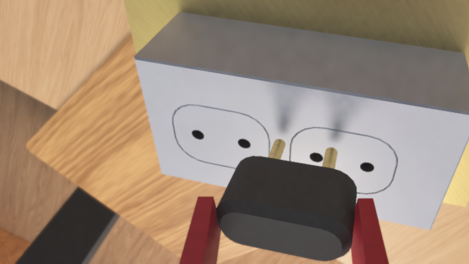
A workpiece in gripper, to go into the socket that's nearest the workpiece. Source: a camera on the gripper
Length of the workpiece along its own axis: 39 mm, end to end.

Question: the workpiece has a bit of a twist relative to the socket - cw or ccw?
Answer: ccw
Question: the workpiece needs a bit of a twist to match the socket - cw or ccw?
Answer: cw
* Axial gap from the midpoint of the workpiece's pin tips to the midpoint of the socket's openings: 2.3 mm
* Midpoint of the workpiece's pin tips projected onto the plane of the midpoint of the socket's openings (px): (306, 142)
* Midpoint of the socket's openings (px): (341, 162)
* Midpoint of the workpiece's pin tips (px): (305, 146)
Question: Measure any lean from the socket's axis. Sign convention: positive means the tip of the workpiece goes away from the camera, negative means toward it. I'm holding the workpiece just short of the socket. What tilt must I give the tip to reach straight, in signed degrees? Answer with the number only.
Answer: -5.9
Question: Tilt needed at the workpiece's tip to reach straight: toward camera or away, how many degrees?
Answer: Toward, 5.9°
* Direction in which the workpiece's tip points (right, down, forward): [0.21, -0.48, 0.85]
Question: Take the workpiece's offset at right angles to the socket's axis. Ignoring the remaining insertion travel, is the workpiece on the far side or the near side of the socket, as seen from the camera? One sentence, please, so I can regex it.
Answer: It is on the near side.
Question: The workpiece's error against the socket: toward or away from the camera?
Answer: Toward
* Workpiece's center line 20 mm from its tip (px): (293, 187)
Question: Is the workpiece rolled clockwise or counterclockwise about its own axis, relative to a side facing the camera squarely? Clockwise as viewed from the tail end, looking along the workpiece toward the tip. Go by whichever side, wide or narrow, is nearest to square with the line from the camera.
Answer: Counterclockwise
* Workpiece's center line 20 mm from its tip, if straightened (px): (293, 191)
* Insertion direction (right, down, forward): [0.21, -0.56, 0.80]
